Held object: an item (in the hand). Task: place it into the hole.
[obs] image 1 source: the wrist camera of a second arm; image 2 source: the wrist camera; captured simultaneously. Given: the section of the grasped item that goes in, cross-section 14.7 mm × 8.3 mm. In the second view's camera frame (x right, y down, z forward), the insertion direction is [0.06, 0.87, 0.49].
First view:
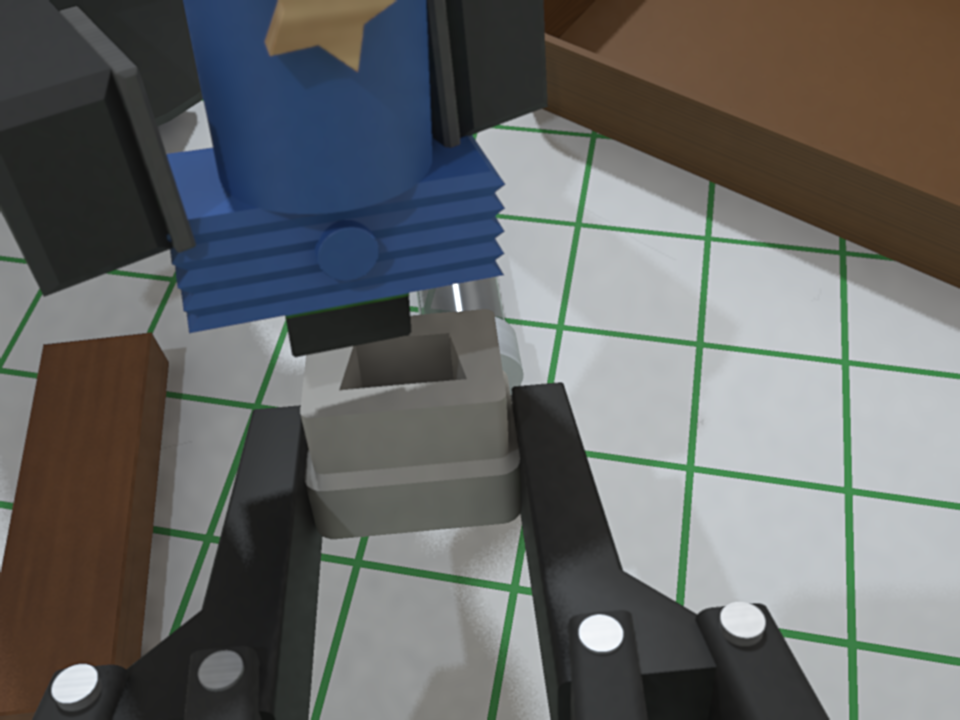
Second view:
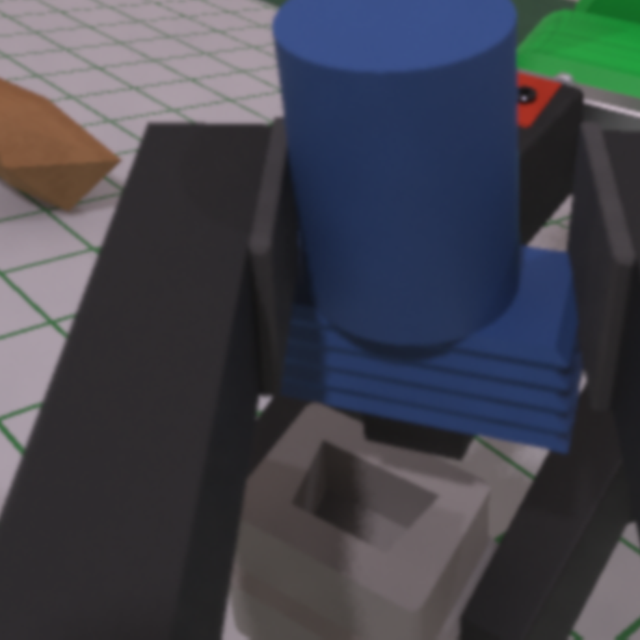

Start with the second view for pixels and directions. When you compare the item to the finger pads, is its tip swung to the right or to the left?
right
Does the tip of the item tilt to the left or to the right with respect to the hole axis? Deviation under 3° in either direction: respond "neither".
neither
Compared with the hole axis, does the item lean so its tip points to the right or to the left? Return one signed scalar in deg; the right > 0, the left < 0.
2
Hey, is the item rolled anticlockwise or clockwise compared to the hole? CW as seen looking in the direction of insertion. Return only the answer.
anticlockwise
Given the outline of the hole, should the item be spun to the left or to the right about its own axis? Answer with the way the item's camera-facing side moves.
left
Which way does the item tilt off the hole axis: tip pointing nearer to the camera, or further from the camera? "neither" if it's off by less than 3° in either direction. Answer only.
neither
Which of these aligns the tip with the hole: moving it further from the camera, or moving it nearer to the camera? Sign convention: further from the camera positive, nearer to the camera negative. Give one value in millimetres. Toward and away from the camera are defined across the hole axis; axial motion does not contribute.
-1.5
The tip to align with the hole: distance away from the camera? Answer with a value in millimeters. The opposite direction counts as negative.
-1.5
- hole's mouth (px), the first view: [402, 360]
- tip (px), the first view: [346, 327]
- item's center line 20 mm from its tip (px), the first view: [329, 185]
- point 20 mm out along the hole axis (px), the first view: [385, 235]
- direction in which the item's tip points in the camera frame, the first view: [0.00, 0.77, 0.64]
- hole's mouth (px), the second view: [358, 496]
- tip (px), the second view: [422, 425]
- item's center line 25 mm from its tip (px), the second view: [410, 258]
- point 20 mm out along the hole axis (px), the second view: [351, 378]
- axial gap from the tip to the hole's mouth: 10.6 mm
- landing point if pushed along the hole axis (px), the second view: [423, 485]
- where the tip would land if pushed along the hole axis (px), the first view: [357, 390]
